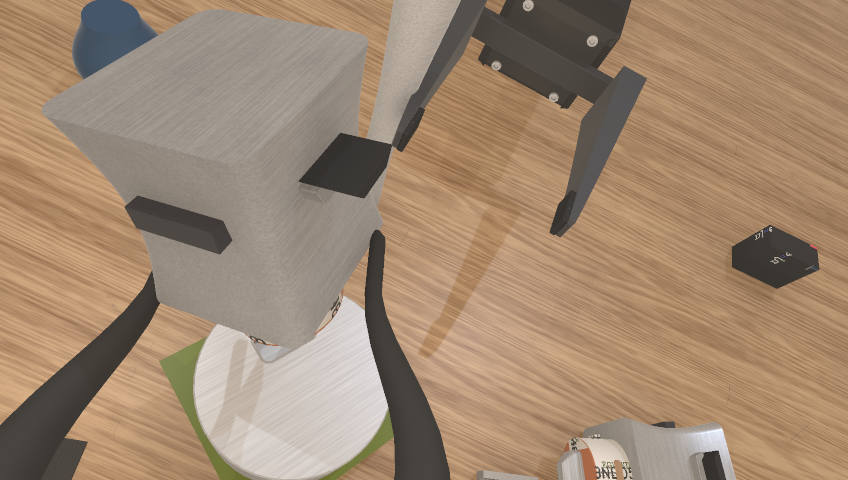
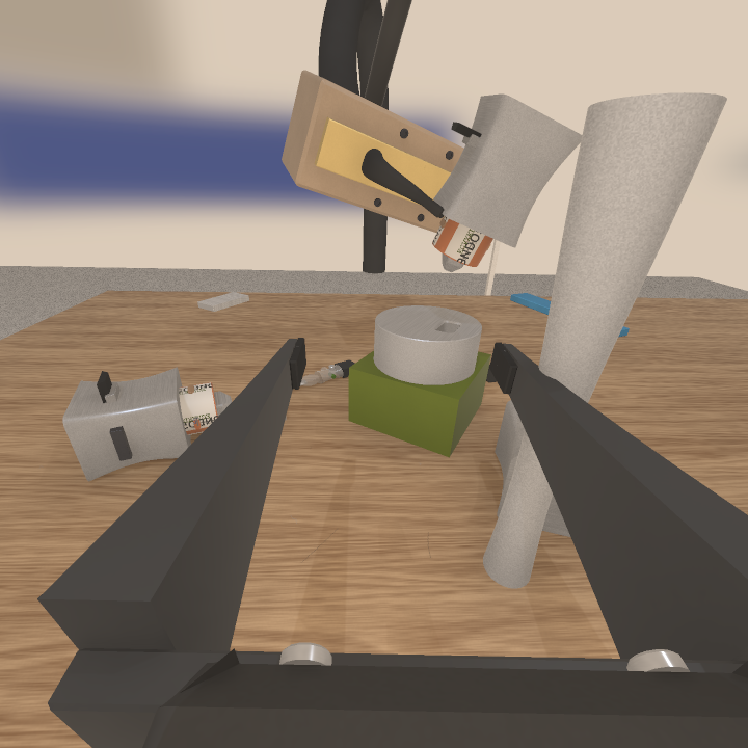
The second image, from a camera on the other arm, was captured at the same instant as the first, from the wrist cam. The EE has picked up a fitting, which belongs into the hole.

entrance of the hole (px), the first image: (284, 335)
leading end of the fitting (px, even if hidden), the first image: (296, 317)
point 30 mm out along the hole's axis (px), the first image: (288, 302)
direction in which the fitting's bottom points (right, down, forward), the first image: [0.00, 0.69, 0.72]
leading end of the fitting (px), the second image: (446, 268)
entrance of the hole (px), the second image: (448, 326)
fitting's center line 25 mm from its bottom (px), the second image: (471, 222)
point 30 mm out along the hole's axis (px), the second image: (455, 271)
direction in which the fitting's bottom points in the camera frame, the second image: [-0.37, 0.75, 0.55]
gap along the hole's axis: 31 mm
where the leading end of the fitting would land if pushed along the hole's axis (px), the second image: (439, 324)
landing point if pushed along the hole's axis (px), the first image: (290, 350)

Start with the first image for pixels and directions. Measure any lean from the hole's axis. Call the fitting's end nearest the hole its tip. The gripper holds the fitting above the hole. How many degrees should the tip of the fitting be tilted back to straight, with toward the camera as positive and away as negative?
-15.5°

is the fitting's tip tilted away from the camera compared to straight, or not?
no

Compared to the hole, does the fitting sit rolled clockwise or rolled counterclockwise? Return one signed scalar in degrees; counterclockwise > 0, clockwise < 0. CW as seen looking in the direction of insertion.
+30.9

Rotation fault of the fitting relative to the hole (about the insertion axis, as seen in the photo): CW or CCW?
CCW

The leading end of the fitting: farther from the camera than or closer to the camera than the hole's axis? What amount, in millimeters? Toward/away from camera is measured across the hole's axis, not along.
4 mm closer

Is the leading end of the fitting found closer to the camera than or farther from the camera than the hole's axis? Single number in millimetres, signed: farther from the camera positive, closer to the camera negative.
-4

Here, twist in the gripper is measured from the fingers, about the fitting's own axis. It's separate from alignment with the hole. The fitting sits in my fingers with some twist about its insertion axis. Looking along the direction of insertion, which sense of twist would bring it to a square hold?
Counterclockwise

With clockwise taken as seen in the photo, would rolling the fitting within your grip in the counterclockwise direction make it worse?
No

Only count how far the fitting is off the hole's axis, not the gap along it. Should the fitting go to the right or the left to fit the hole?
It should go to the left.

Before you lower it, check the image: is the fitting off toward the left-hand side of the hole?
No

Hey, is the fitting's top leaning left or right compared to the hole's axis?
left

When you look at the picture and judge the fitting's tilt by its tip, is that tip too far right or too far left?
The tip is too far right.
